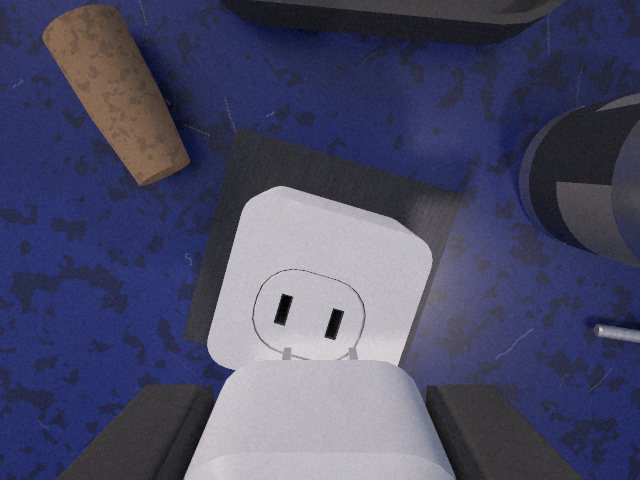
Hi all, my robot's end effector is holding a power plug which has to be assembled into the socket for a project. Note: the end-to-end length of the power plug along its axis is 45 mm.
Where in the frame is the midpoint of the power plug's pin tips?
(319, 361)

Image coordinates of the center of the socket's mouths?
(308, 317)

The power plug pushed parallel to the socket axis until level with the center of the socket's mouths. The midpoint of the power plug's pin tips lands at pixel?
(320, 327)

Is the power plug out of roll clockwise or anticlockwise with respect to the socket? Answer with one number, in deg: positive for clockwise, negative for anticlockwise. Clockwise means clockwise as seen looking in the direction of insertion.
-17

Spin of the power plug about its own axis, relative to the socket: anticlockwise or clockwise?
anticlockwise

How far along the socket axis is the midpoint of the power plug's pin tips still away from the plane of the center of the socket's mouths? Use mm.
19.2 mm

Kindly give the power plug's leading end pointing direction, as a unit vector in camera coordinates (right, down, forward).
[0.00, -0.18, 0.98]

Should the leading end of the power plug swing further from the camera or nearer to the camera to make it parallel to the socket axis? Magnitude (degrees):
further, 1°

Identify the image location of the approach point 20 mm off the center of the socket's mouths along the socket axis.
(306, 350)

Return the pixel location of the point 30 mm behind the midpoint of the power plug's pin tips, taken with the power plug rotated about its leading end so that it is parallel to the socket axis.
(319, 455)

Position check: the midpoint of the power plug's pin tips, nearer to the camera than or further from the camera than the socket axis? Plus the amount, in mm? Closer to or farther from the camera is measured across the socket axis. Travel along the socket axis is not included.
further, 2.6 mm

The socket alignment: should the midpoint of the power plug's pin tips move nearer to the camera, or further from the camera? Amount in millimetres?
nearer, 2.6 mm
